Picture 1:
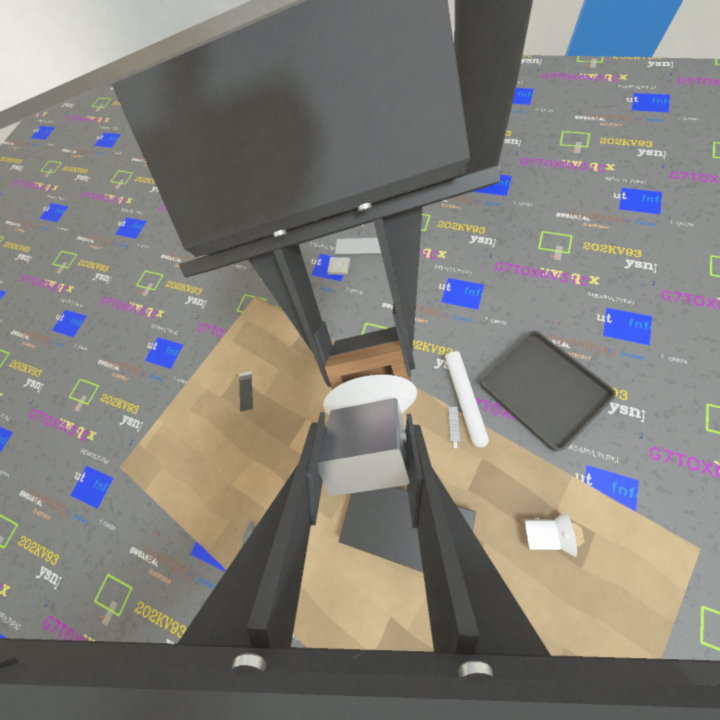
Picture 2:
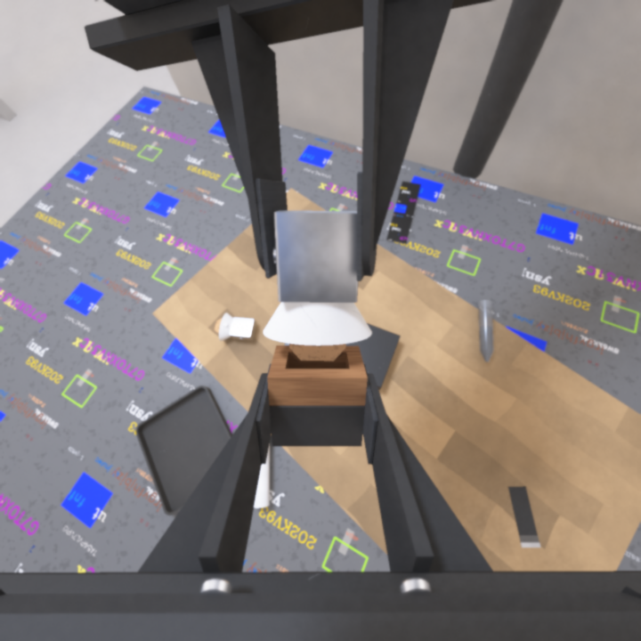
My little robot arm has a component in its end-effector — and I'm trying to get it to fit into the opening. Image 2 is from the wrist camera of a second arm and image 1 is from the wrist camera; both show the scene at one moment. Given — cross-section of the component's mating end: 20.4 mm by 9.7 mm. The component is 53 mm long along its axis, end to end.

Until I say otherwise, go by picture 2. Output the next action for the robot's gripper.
Move the component 2.1 mm closer to the camera. Then slide it straight in.

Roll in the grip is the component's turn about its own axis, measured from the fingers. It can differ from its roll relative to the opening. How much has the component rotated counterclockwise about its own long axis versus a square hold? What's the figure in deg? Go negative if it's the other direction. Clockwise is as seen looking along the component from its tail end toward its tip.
16

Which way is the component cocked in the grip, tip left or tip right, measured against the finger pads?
Left
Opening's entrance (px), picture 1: x=369, y=382
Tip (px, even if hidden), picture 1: x=370, y=386
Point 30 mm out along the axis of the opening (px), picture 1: x=365, y=422
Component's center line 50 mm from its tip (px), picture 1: x=363, y=467
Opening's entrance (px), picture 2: x=317, y=360
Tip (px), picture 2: x=317, y=356
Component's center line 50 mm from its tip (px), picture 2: x=318, y=220
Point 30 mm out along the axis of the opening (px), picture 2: x=317, y=283
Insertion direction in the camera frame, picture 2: [-0.01, 0.92, 0.39]
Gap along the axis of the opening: 0.2 mm
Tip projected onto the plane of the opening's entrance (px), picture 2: x=317, y=357
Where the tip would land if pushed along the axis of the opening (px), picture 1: x=370, y=386
